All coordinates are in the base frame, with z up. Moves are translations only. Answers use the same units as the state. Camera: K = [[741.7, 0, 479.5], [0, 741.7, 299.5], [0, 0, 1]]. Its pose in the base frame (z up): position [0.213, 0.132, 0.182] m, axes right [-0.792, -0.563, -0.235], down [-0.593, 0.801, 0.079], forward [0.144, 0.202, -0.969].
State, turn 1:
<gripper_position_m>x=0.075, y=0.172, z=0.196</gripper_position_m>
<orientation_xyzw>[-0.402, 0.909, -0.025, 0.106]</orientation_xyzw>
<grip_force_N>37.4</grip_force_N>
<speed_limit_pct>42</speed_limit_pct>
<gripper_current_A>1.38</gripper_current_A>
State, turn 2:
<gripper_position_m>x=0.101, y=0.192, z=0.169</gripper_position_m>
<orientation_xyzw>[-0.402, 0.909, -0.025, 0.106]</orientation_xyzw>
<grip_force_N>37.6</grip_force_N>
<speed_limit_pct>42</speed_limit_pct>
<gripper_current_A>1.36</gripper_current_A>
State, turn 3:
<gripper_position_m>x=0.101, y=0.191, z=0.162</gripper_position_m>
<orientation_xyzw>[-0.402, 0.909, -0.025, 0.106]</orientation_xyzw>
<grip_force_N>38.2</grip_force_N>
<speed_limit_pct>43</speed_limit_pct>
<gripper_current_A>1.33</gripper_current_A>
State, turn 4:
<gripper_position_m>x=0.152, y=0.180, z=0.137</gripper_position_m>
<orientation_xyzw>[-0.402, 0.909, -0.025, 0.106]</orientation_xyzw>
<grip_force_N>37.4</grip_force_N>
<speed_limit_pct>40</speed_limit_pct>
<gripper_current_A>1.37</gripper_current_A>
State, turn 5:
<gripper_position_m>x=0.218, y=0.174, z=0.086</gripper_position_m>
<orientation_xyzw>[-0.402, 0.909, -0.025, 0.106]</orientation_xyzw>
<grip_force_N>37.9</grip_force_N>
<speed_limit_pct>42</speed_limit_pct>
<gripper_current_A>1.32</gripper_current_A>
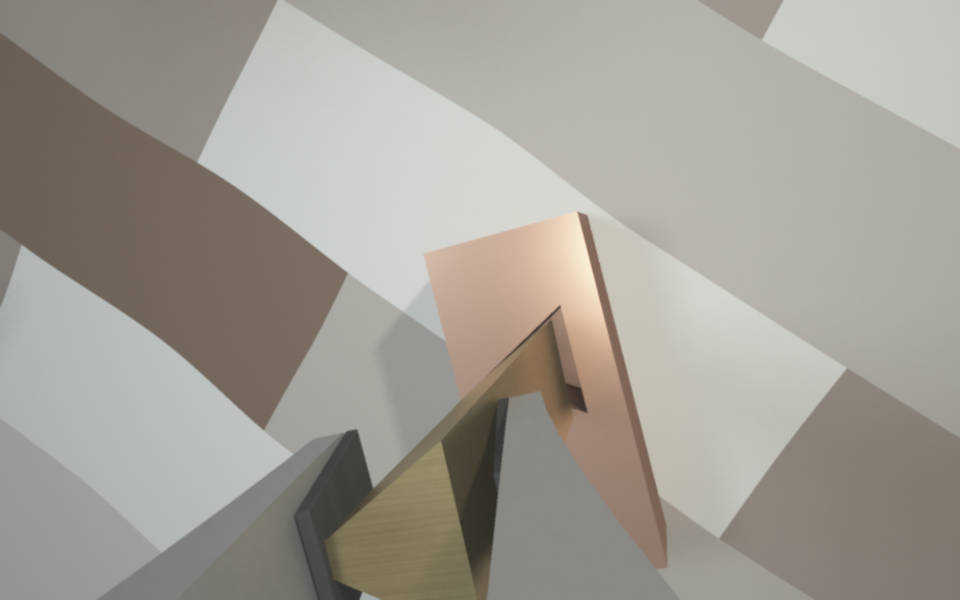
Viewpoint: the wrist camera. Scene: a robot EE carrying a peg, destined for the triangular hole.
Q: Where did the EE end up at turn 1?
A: x=0.075, y=0.172, z=0.196
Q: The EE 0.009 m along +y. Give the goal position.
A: x=0.218, y=0.183, z=0.086
